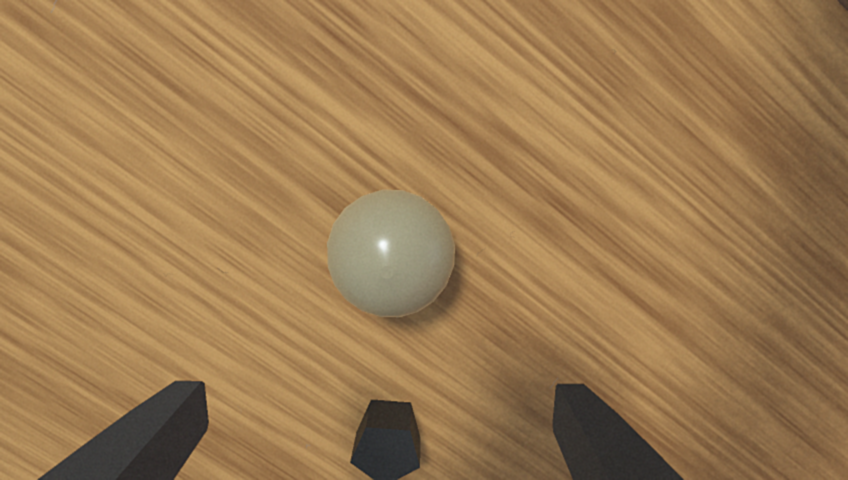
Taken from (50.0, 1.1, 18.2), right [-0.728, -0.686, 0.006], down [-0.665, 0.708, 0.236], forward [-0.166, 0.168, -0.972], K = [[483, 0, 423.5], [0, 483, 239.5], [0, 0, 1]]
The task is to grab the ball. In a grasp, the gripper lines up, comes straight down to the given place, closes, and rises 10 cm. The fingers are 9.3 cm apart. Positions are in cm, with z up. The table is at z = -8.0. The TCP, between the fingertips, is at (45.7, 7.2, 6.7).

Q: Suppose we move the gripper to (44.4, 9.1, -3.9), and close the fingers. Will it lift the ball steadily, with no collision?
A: No

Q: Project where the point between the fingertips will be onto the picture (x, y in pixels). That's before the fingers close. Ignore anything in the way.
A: (392, 323)

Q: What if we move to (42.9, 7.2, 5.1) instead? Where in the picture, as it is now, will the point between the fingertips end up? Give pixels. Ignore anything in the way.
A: (451, 429)

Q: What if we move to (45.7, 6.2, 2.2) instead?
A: (408, 315)

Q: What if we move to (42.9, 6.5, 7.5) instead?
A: (478, 474)
